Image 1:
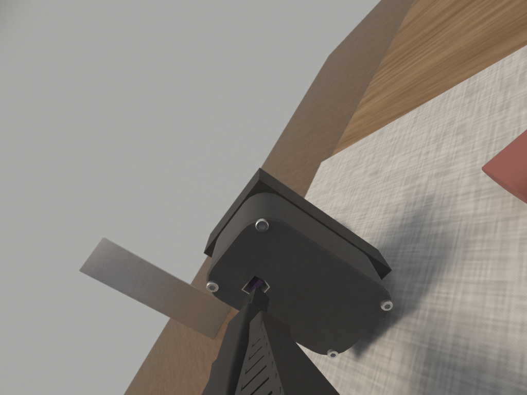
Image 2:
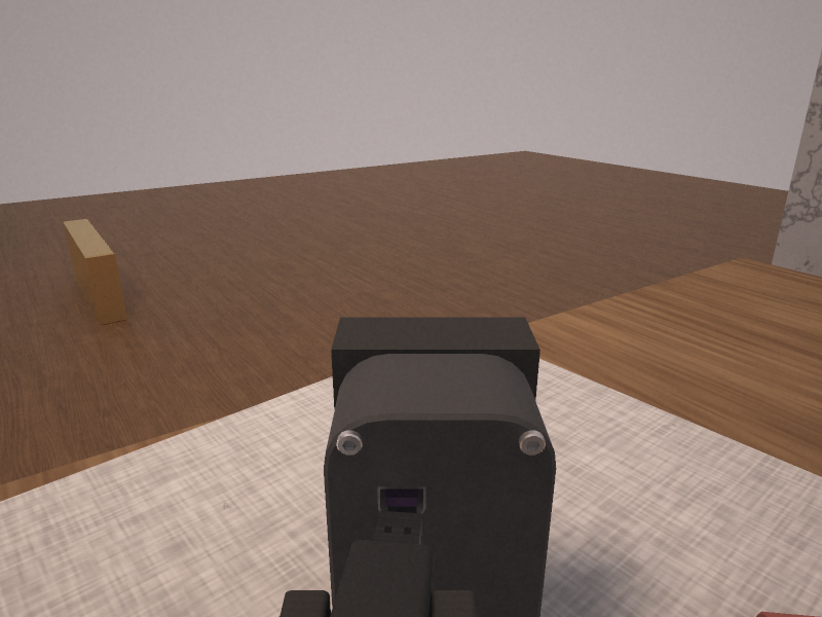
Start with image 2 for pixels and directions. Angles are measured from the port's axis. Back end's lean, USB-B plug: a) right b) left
b
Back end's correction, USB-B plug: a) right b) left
a
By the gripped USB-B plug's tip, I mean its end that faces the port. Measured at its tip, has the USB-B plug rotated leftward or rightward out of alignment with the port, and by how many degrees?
Rightward, 6°
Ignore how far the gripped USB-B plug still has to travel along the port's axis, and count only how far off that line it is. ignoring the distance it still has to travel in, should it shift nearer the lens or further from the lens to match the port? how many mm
nearer the lens, 0.7 mm
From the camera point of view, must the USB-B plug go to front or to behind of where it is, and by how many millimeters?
To front, 0.7 mm
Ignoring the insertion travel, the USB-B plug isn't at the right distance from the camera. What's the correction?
Bring it closer to the camera.
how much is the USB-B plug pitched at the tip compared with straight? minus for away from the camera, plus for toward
-6°
